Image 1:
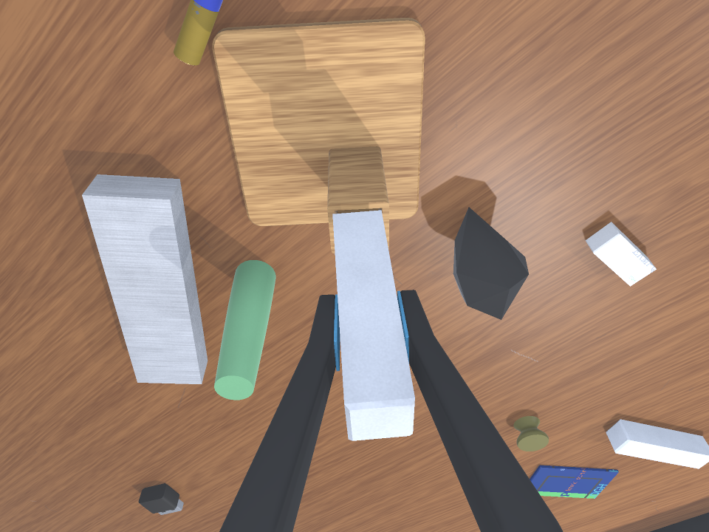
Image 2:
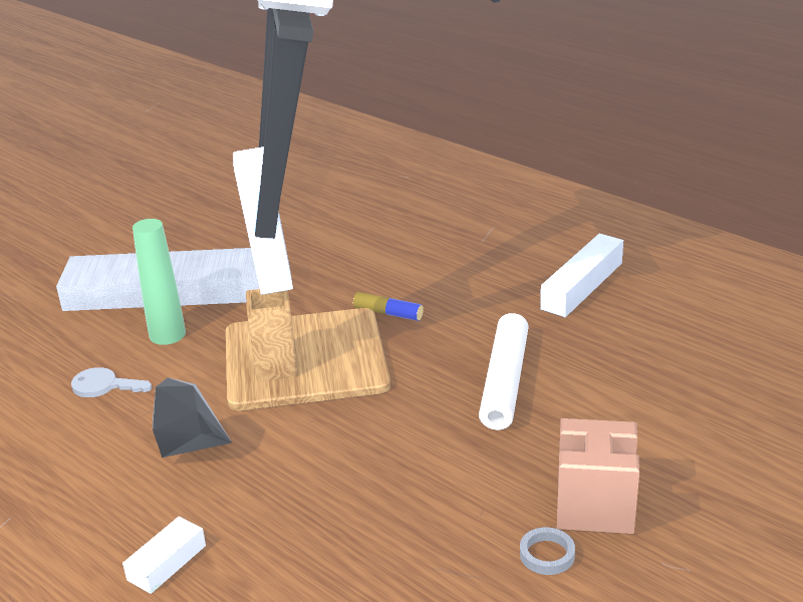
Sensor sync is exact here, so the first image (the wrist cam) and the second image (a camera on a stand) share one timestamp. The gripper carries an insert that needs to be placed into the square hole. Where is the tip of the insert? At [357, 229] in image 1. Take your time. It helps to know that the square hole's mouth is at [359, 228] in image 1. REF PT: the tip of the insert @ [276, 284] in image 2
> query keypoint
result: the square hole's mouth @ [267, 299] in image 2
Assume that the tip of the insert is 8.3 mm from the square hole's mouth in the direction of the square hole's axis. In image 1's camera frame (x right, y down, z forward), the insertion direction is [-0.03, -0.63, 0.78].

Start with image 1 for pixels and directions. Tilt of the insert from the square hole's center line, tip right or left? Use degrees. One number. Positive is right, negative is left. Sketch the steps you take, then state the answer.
Tip at [357, 229]
50 mm back along its center line: [370, 332]
If it were straight, that would be at [363, 325]
The difference has a component of 6.3 px right
At about 3.33 px/mm, that's 6.3 / 3.33 = 1.9 mm
Its rear end leans asin(1.9 / 50) = 2° that way, so its tip points left
Answer: -2

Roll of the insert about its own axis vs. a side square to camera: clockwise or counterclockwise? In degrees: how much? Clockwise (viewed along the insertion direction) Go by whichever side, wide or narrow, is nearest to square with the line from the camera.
3° clockwise

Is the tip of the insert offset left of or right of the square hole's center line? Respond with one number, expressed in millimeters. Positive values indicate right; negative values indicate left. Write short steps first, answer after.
Tip at [357, 229], square hole at [359, 228]
Gap along the axis ≈ 8.3 mm
Pushed straight in, it lands at [357, 216]
Its miss has a component of 1.4 px left
Scale that way ≈ 2.56 px/mm
Offset = 1.4 / 2.56 = 0.5 mm
Answer: -0.5

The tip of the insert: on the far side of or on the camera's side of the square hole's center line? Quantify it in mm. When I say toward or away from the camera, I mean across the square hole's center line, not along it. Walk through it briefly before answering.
Image 1: tip at [357, 229], square hole at [359, 228]
Image 2: tip at [276, 284], square hole at [267, 299]
Let g be the gap along the axis, d the offset away from image 1's camera, and s the offset to the right in image 1
s ≈ -0.6 mm
In image 1 it looks 0.1 mm out along the axis: 0.57 g + 0.82 d = 0.1
In image 2 it looks 7.4 mm out along the axis: 0.85 g + 0.01 d - 0.52 s = 7.4
Solving: g = 8.4 mm, d = -5.7 mm
Answer: 5.7 mm to the camera's side

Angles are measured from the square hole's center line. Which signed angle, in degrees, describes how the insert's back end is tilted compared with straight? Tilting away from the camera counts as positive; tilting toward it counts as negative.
+4°

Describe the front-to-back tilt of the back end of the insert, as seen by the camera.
Leaning away from the camera
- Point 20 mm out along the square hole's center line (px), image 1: [361, 260]
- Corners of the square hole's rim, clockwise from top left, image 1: [334, 210], [382, 208], [382, 246], [337, 248]
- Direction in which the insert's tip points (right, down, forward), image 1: [-0.07, -0.68, 0.73]
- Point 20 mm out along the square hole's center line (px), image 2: [263, 268]
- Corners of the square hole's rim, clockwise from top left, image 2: [250, 292], [283, 288], [284, 305], [251, 309]
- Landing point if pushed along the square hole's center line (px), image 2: [277, 297]

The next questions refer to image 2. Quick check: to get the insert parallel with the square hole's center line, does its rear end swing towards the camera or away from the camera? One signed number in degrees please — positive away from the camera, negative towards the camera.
2

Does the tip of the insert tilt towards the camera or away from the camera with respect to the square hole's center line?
Away
